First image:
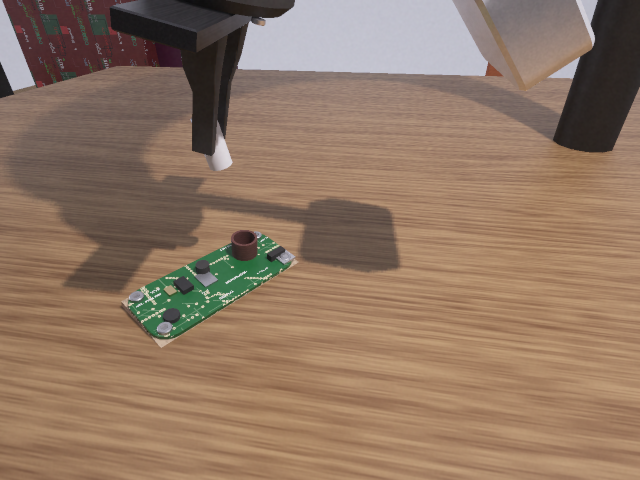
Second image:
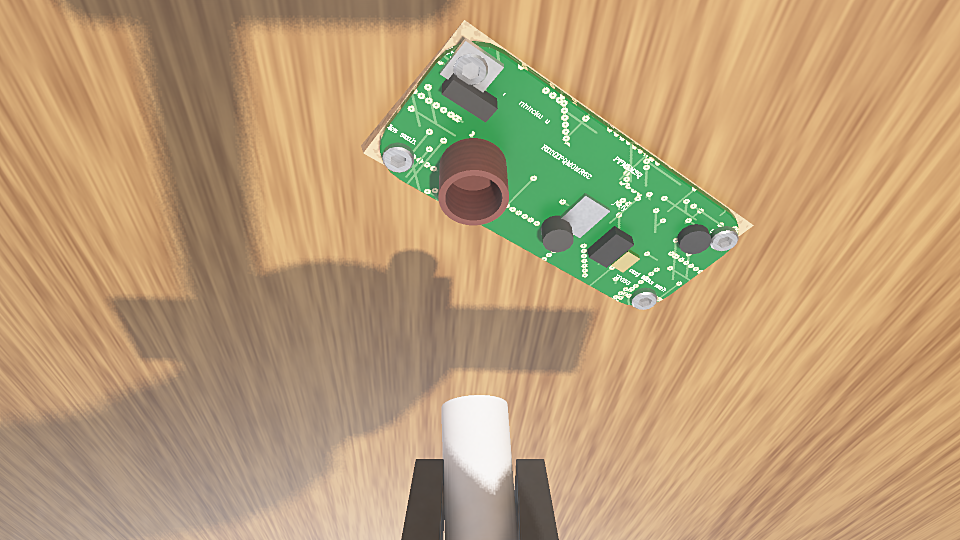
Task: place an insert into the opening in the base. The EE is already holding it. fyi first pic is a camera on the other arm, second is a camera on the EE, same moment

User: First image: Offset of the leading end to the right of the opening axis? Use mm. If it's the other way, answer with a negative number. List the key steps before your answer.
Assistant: Leading end at (221, 165), opening at (244, 237)
Gap along the axis ≈ 43.0 mm
Pushed straight in, it lands at (226, 234)
Its miss has a component of 17.9 px left
Scale that way ≈ 1.85 px/mm
Offset = 17.9 / 1.85 = 9.7 mm
Final answer: -9.7

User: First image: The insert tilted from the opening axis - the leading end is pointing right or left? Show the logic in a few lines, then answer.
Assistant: Leading end at (221, 165)
10 mm back along its center line: (213, 146)
If it were straight, that would be at (219, 145)
The difference has a component of 5.7 px left
At about 2.2 px/mm, that's 5.7 / 2.2 = 2.6 mm
Its tail end leans asin(2.6 / 10) = 15° that way, so its leading end points right
Final answer: Right

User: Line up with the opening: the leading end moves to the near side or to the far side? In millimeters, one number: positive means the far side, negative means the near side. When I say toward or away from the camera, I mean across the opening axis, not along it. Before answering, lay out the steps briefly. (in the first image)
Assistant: The first image: leading end at (221, 165), opening at (244, 237)
The second image: leading end at (474, 406), opening at (473, 198)
Let g be the gap along the axis, d the offset away from the first image's camera, and s the offset to the right in the first image
s ≈ -9.7 mm
In the first image it looks 35.6 mm out along the axis: 0.78 g + 0.62 d + 0.02 s = 35.6
In the second image it looks -0.6 mm across the axis (right is positive): -0.96 d - 0.29 s = -0.6
Solving: g = 43.1 mm, d = 3.6 mm
Final answer: -3.6
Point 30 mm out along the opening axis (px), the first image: (242, 191)
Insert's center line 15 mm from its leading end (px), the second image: (479, 497)
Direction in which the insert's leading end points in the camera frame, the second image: [-0.05, -0.86, 0.50]
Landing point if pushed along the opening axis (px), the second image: (471, 236)

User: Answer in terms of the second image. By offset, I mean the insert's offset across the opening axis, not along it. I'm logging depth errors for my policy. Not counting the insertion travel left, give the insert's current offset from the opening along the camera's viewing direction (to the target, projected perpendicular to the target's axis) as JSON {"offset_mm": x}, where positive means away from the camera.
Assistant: {"offset_mm": 10.3}

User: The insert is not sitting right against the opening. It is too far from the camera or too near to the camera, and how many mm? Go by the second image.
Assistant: Too far from the camera, by 10.3 mm.
